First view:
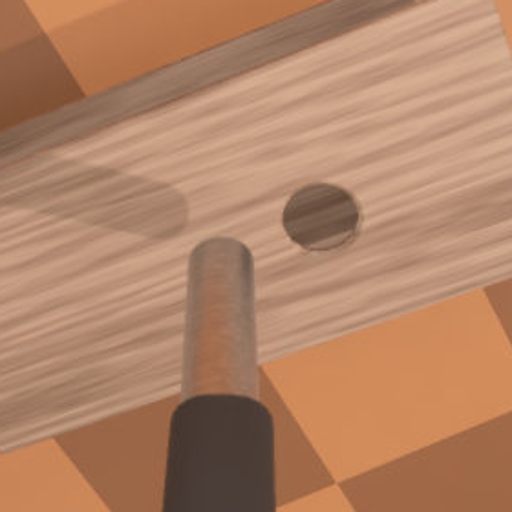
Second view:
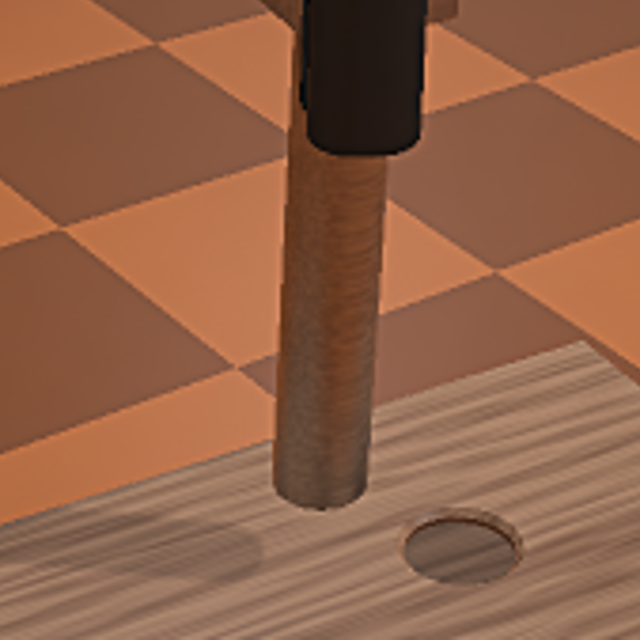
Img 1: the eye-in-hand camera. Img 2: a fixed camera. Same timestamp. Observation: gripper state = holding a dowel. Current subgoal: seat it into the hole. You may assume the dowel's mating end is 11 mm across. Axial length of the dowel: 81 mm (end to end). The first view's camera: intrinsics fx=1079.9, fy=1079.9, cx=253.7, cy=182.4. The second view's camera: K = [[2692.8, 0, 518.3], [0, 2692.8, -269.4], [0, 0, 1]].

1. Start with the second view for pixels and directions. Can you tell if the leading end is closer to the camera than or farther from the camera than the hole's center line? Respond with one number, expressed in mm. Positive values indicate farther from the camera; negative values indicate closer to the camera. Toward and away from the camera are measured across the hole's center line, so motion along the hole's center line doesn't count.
-5.1
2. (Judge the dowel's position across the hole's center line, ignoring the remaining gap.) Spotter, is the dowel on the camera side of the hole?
Yes
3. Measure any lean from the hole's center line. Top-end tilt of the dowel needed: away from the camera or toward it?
The top end needs tilting 4.0° away from the camera.
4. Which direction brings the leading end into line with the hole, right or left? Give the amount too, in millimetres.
right, 16.6 mm
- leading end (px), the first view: (221, 264)
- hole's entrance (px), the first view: (320, 220)
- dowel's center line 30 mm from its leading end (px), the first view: (219, 386)
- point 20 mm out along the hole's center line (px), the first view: (330, 281)
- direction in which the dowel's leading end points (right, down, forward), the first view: [-0.02, -0.51, 0.86]
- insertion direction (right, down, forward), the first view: [-0.02, -0.45, 0.89]
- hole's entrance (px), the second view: (460, 545)
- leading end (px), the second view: (320, 479)
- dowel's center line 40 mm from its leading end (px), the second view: (337, 178)
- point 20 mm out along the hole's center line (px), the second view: (469, 397)
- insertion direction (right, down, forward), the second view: [-0.06, 0.95, 0.32]
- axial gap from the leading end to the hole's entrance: 11.6 mm
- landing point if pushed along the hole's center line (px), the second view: (316, 565)
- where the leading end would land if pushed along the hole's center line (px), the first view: (221, 230)
